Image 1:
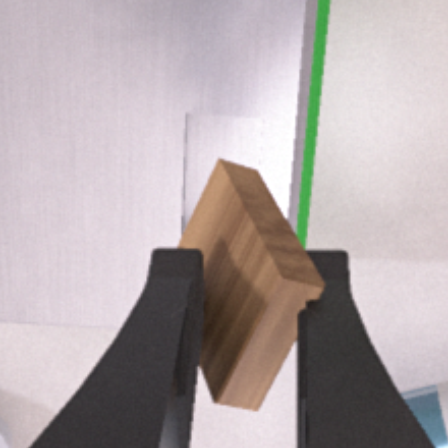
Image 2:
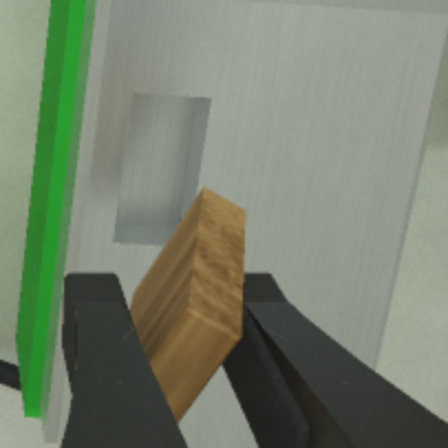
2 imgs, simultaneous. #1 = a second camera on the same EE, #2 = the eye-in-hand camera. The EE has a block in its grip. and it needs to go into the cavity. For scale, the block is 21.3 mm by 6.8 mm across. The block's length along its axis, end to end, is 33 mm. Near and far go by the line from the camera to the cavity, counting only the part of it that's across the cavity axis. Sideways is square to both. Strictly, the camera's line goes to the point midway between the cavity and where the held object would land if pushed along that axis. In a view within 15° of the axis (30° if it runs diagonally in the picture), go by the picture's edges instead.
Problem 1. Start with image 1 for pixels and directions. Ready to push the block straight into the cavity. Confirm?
Not yet. Tilt the block's back end 17° left, pivoting on its tip. Twist it 21° counterclockwise, as seen from its back end. Move the block 4 mm farther from the camera. Then push it straight in.
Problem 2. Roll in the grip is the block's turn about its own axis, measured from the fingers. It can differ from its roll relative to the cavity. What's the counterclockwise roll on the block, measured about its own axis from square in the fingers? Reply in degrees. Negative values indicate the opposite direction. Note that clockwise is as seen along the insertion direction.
-26
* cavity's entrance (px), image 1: (220, 188)
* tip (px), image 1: (210, 221)
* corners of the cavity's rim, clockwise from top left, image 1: (185, 113), (263, 118), (253, 259), (180, 254)
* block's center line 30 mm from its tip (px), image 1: (262, 332)
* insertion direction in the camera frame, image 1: [-0.01, -0.52, 0.86]
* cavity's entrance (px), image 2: (161, 172)
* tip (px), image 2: (188, 251)
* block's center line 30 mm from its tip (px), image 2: (171, 371)
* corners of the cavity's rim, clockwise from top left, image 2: (132, 92), (211, 97), (188, 247), (112, 242)
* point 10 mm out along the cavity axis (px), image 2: (174, 201)
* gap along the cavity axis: 18 mm
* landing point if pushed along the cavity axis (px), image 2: (163, 194)
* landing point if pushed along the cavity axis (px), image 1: (216, 167)
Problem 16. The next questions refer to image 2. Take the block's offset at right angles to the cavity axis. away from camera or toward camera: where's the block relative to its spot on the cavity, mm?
away from camera, 4 mm
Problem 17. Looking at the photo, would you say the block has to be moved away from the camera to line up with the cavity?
No
